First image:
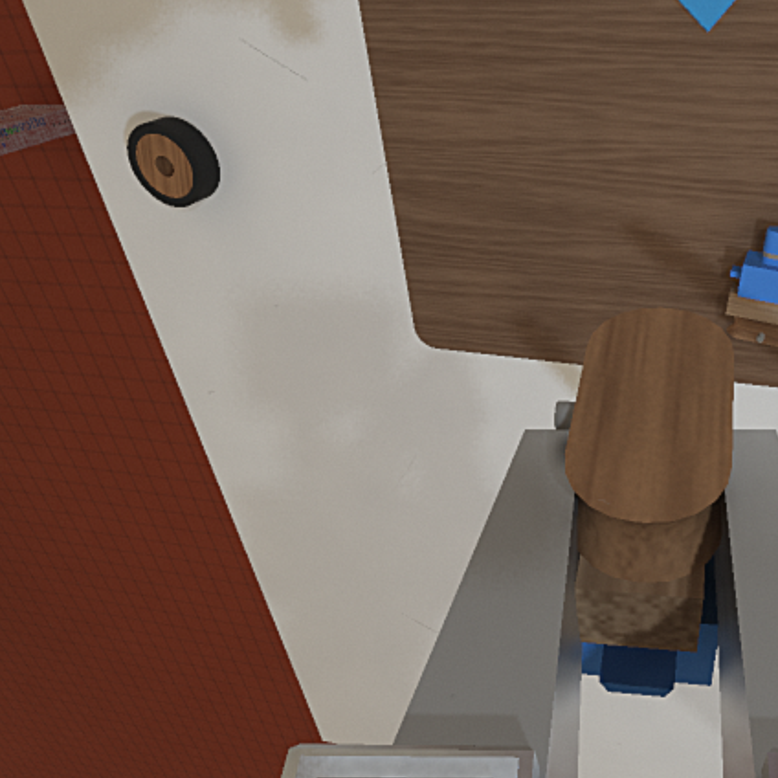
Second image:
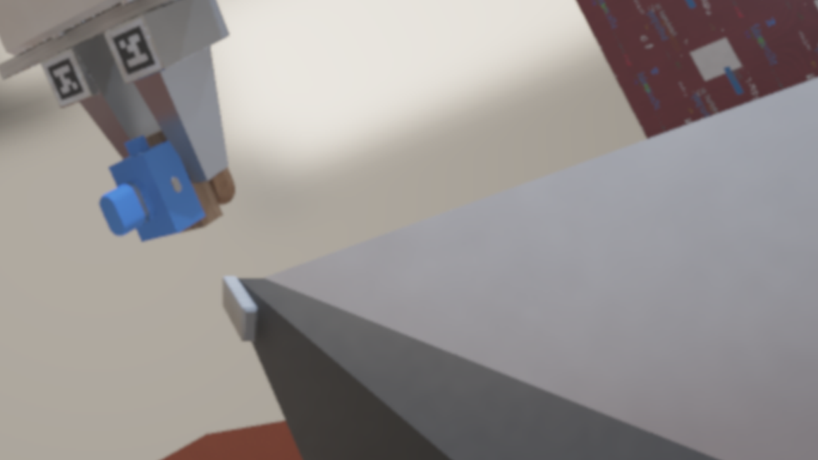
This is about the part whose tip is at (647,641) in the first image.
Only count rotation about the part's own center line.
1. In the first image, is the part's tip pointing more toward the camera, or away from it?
away
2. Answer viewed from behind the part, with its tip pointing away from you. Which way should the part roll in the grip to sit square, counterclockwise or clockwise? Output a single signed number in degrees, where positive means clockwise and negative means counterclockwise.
-5
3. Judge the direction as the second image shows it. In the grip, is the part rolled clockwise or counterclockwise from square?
counterclockwise
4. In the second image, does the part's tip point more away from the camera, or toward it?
toward
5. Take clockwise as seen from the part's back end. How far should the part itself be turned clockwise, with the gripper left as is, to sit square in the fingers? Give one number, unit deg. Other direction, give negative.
-5
